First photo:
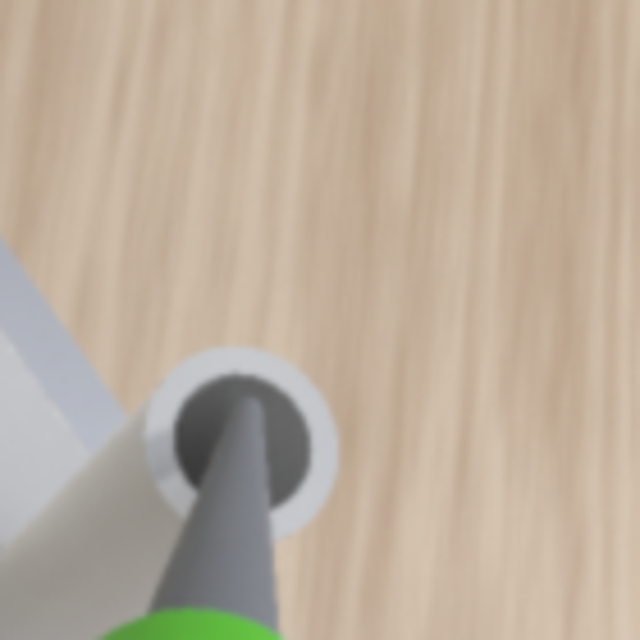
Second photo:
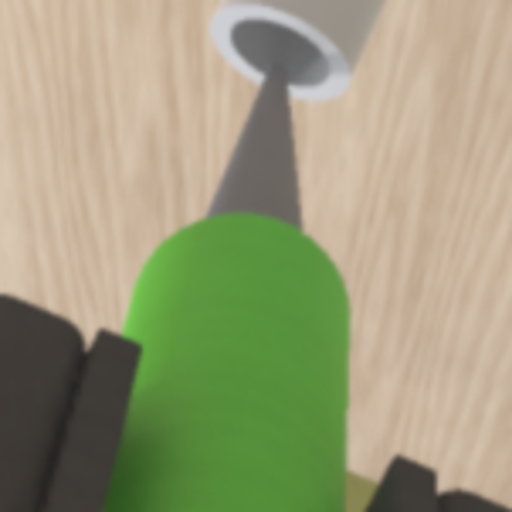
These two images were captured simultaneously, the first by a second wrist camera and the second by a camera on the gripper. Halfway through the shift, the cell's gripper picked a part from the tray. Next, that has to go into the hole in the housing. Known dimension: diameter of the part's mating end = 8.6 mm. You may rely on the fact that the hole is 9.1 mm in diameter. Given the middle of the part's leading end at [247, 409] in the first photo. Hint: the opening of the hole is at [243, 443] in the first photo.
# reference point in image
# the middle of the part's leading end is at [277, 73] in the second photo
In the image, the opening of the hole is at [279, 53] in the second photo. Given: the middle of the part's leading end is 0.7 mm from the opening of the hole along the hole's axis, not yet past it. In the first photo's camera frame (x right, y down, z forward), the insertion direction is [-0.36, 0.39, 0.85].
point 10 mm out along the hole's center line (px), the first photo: [295, 396]
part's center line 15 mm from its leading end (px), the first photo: [233, 501]
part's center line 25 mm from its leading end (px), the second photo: [259, 191]
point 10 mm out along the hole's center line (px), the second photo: [231, 152]
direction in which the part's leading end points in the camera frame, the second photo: [0.00, -0.23, 0.97]
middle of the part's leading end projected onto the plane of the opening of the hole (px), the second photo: [280, 66]
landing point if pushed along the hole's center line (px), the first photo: [244, 412]

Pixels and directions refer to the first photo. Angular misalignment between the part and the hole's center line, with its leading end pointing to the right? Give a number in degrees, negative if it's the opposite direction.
16

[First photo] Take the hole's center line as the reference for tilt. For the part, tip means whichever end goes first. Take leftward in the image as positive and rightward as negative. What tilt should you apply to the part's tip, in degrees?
16°

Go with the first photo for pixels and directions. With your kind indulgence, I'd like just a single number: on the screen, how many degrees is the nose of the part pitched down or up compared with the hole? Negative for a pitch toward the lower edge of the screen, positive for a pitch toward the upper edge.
+38°

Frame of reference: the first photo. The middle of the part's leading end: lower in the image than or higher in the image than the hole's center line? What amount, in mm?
2.0 mm higher

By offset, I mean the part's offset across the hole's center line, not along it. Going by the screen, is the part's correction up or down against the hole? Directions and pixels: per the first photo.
The correction is down on the screen.

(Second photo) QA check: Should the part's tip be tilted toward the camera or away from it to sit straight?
The tip should be tilted 42° toward the camera.

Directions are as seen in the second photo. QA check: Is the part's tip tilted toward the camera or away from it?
The tip is tilted 42° away from the camera.
